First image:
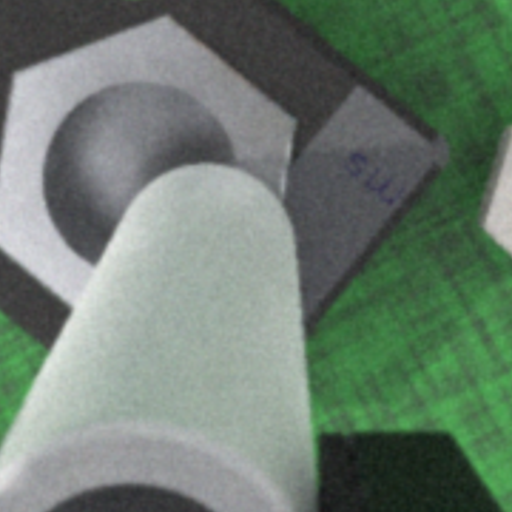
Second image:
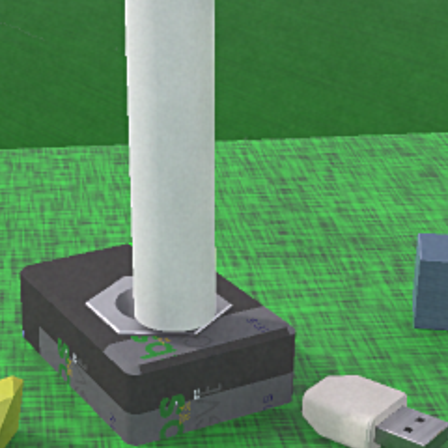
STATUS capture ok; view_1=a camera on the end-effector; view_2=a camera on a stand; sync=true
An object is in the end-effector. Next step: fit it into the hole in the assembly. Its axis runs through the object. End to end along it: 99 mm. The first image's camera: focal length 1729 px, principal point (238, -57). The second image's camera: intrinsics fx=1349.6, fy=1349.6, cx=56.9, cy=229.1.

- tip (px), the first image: (206, 253)
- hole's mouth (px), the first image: (140, 179)
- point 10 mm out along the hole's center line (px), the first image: (134, 190)
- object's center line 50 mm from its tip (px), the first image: (182, 369)
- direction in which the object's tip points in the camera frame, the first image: [0.02, 0.00, 1.00]
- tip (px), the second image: (174, 312)
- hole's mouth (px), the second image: (158, 302)
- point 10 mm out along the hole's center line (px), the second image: (158, 265)
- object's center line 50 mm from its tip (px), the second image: (171, 110)
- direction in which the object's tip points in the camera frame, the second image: [0.05, 0.91, 0.41]
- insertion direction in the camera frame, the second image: [0.03, 0.92, 0.40]
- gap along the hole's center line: 2 mm
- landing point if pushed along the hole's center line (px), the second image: (174, 321)
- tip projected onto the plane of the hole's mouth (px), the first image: (206, 250)
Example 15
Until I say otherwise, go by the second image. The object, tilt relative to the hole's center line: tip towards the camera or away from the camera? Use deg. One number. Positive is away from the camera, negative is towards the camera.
1
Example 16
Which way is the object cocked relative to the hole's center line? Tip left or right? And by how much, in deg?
right, 1°
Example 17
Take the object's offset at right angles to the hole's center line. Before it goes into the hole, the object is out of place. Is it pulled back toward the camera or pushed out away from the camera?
Pulled back
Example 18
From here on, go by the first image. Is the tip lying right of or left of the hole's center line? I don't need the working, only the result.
right
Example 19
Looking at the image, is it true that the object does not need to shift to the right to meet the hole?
Yes
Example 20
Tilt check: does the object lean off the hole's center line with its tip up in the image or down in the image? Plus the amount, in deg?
up, 1°
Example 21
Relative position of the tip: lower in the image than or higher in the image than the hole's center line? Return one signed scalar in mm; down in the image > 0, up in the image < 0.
8
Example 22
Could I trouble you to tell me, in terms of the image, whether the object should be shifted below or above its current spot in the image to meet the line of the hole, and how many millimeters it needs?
Above, 8 mm
